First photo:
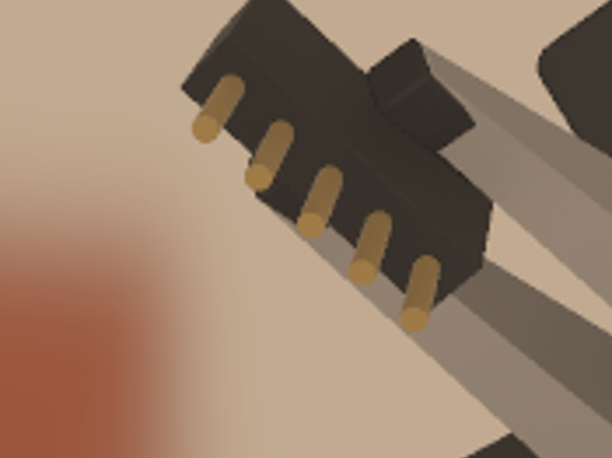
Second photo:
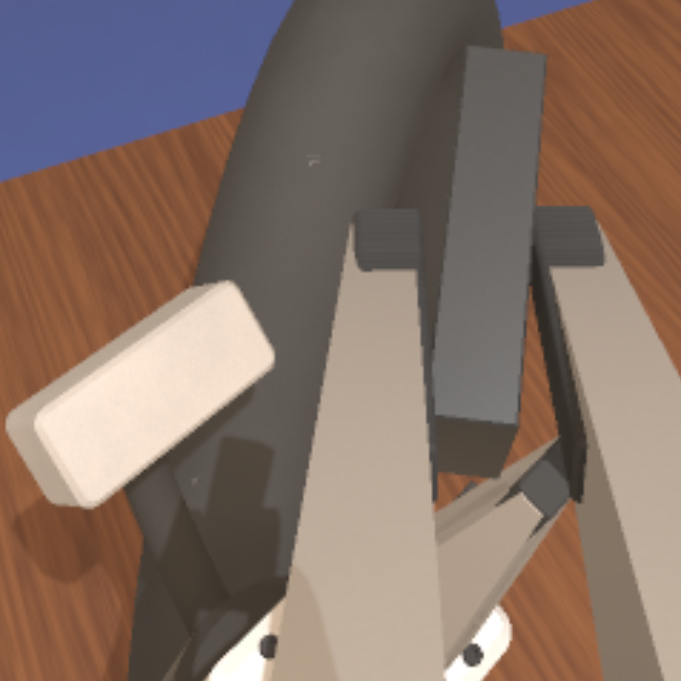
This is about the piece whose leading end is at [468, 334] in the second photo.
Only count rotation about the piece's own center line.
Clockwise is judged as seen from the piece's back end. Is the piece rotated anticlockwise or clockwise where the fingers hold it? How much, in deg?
clockwise, 8°
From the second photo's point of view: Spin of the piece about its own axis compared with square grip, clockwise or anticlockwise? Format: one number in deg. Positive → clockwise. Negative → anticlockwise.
8
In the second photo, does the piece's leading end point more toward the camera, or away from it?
away
